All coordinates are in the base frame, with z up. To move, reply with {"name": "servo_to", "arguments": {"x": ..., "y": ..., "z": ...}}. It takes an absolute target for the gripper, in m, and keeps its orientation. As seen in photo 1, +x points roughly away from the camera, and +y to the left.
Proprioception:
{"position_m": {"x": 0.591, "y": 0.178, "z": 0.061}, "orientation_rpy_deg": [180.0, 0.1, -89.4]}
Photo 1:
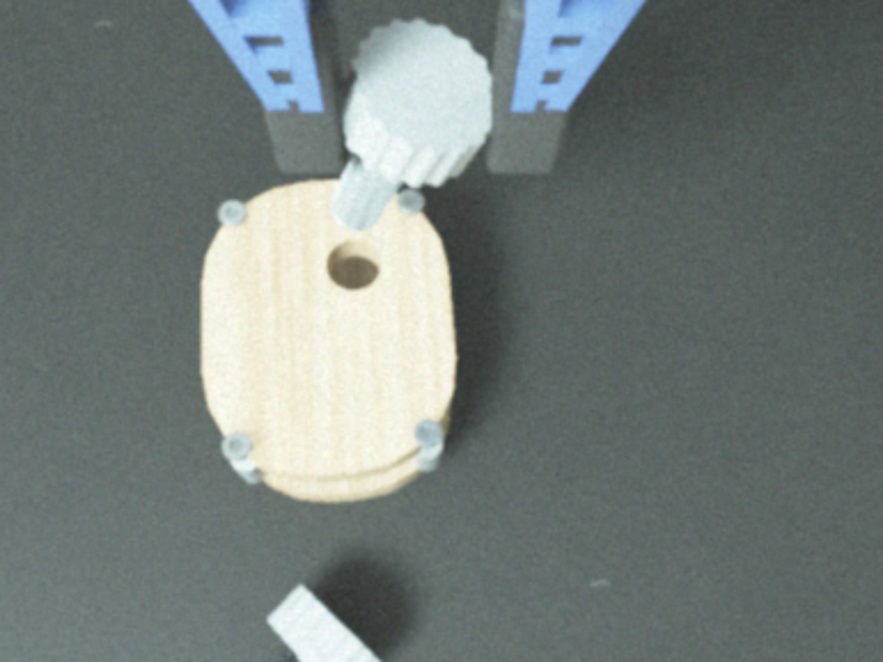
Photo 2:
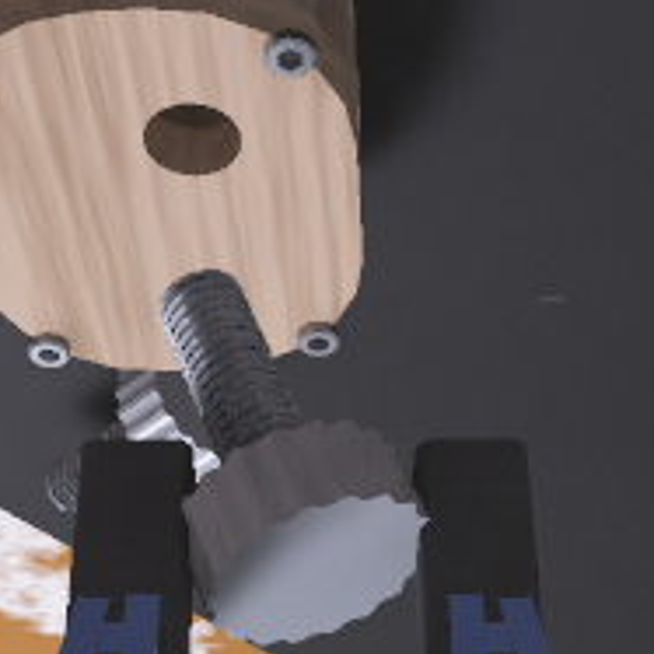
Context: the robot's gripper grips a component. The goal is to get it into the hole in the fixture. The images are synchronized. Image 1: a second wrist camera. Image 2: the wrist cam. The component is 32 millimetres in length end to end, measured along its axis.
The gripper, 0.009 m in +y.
{"name": "servo_to", "arguments": {"x": 0.591, "y": 0.187, "z": 0.061}}

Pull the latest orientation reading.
[180.0, 0.1, -89.4]

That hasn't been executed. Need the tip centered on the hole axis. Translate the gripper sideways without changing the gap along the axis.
{"name": "servo_to", "arguments": {"x": 0.591, "y": 0.179, "z": 0.061}}
